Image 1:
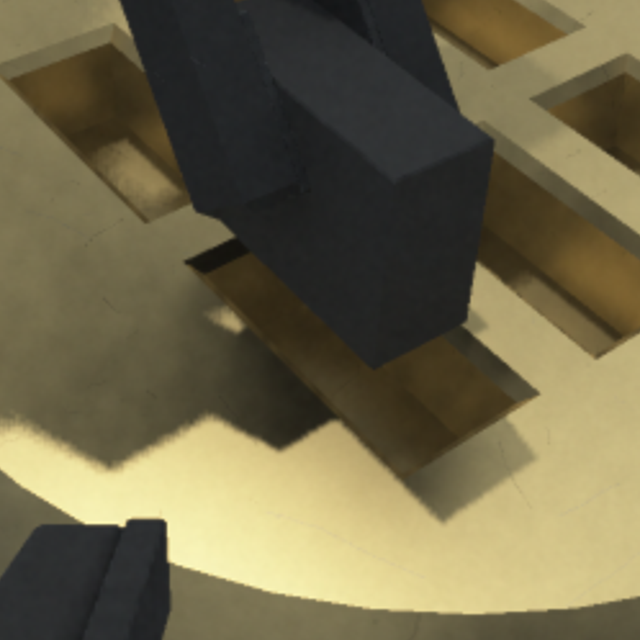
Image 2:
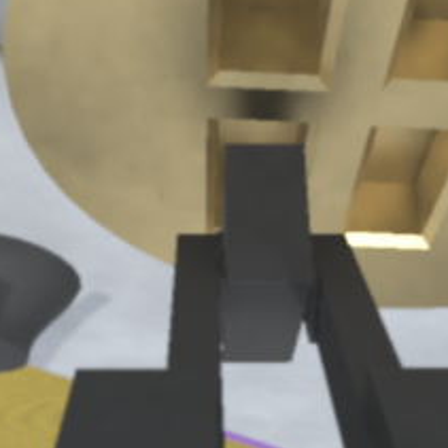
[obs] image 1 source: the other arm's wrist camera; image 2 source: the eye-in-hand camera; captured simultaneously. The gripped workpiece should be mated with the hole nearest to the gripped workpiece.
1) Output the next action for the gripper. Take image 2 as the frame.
Swing the gripped workpiece's rear end 3° left, pivoting on its leading end. Shift the gripped workpiece 6.6 mm away from the camera. Then guide it straight in.
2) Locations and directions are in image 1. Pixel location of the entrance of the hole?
x=354, y=325
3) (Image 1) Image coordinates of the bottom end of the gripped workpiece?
x=324, y=257
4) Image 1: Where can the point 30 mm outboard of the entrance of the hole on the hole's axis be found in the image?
x=359, y=138
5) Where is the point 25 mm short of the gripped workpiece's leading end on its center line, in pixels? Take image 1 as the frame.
x=337, y=97
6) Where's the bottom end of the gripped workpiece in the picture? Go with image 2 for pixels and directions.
x=258, y=197
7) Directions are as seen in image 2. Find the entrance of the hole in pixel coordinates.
x=257, y=187
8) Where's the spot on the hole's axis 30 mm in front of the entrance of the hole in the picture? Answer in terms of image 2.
x=254, y=314
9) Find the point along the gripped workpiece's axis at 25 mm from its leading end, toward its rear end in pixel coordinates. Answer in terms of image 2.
x=262, y=310
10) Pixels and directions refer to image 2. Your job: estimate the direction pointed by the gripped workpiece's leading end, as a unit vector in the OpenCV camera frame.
[-0.01, -0.87, 0.49]
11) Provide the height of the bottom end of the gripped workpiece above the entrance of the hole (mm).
6.8 mm
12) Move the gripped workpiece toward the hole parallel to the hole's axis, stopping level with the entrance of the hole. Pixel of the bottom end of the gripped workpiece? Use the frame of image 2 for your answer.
x=258, y=169
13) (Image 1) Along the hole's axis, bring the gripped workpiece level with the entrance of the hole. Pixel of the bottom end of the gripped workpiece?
x=323, y=296
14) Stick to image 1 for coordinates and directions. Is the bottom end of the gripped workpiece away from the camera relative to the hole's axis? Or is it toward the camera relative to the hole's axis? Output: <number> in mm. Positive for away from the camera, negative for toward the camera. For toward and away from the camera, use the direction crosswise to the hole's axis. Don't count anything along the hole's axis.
+5.2
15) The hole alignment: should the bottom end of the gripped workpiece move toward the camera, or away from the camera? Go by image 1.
toward
